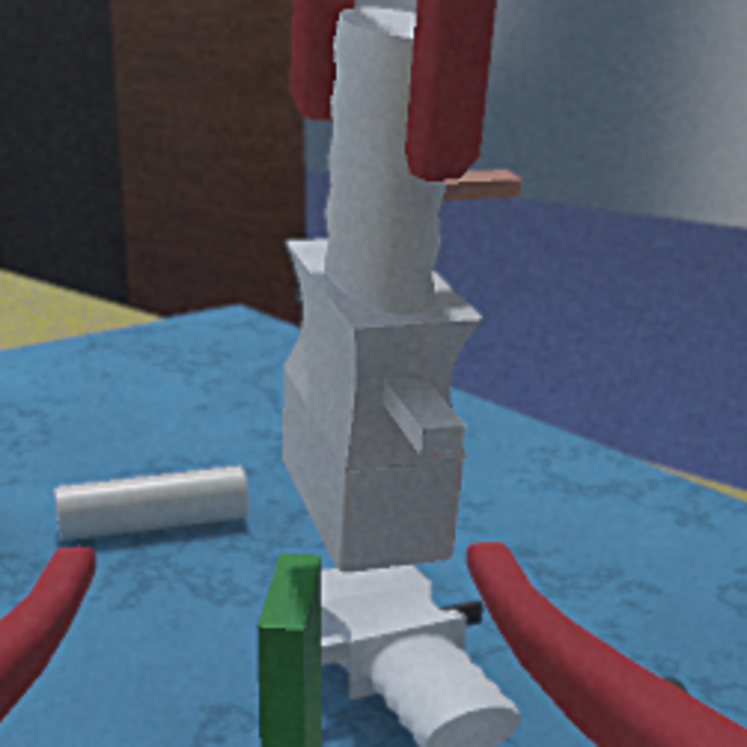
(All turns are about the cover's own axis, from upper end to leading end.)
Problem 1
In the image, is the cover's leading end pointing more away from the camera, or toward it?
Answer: away
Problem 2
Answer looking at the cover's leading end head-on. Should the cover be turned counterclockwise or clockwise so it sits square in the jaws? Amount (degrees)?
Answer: 9 degrees clockwise
